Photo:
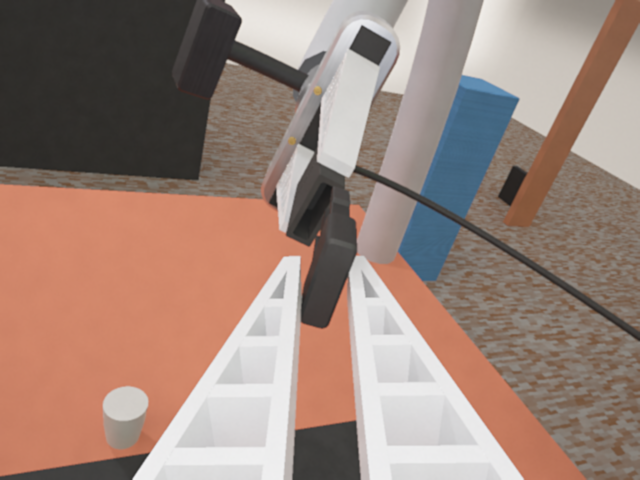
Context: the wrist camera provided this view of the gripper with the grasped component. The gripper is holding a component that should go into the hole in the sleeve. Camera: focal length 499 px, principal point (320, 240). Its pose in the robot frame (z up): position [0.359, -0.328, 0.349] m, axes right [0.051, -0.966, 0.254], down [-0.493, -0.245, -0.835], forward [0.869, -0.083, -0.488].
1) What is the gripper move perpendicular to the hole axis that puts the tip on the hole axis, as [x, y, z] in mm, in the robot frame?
[-0.1, 5.5, -7.3]
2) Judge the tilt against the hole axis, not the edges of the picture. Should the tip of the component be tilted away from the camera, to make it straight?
No
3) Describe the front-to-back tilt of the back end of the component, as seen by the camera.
Leaning toward the camera
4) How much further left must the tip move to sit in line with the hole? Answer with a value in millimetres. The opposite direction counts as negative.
7
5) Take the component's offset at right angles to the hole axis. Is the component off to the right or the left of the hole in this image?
The right
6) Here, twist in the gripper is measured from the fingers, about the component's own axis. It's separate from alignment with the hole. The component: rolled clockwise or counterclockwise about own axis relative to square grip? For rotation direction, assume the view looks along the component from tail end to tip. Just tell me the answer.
clockwise
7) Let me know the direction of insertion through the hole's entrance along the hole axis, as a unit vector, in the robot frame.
[1.00, 0.00, -0.02]
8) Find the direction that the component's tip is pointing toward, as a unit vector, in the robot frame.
[1.00, -0.01, -0.05]
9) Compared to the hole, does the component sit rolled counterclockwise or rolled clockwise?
counterclockwise
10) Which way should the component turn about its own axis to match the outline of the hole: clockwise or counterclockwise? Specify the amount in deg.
clockwise, 11°
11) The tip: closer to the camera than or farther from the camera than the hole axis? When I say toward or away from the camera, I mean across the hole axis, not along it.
closer
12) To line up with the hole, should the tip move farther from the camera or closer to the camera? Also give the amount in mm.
farther, 6 mm
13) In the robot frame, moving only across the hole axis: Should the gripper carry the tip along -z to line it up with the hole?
yes
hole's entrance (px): (314, 212)
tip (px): (331, 216)
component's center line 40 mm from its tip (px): (327, 273)
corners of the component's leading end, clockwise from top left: (333, 186), (350, 191), (330, 245), (314, 240)
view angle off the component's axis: 24°
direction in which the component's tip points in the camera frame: [0.05, -0.45, 0.89]
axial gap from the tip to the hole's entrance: 15 mm
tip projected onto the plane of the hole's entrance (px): (332, 199)
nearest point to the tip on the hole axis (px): (312, 230)
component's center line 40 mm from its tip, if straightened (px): (328, 277)
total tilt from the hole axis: 2°
